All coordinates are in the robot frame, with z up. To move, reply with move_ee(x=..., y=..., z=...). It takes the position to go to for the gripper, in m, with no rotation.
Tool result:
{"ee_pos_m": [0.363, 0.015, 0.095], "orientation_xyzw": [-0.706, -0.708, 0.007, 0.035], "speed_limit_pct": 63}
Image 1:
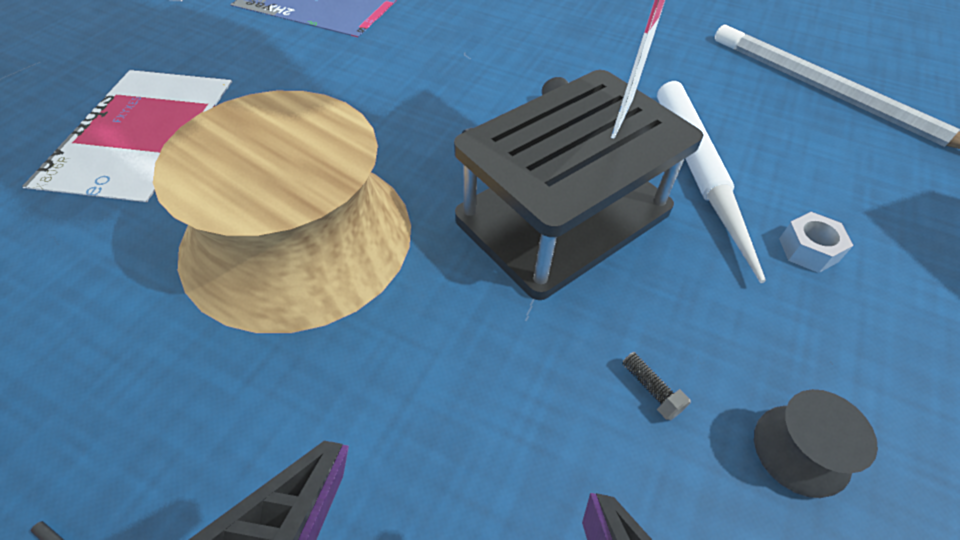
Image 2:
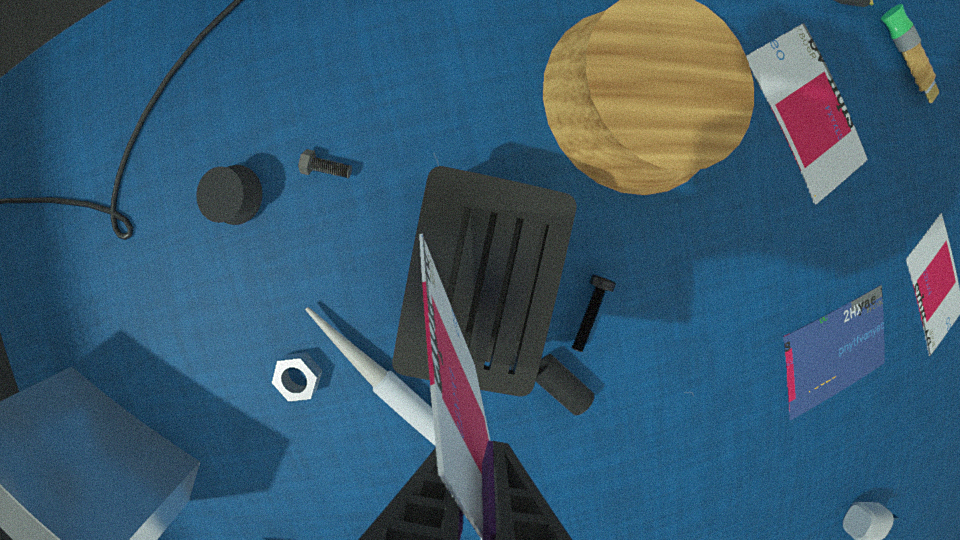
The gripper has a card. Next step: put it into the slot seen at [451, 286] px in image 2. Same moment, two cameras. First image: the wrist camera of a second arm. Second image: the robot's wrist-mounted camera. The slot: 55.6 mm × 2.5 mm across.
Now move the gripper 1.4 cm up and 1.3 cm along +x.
move_ee(x=0.376, y=0.015, z=0.109)
